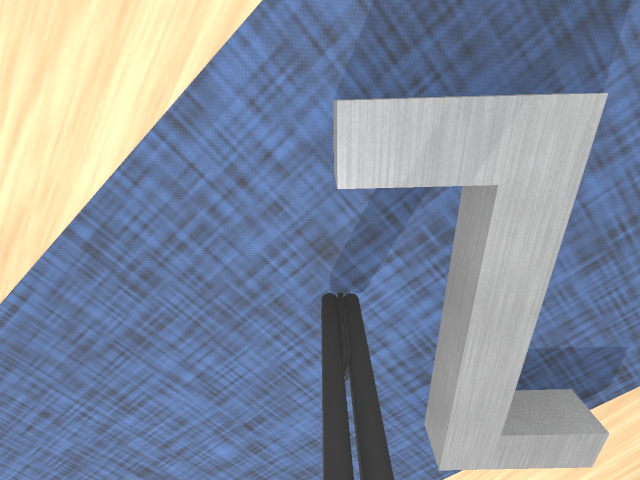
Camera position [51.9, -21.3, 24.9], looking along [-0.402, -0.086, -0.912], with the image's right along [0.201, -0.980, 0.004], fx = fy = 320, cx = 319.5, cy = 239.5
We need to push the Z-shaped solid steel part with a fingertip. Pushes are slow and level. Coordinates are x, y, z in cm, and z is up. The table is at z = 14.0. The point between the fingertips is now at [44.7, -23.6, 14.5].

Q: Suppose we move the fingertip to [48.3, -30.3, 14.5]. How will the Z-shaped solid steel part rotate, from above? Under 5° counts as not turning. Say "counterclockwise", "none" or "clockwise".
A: clockwise
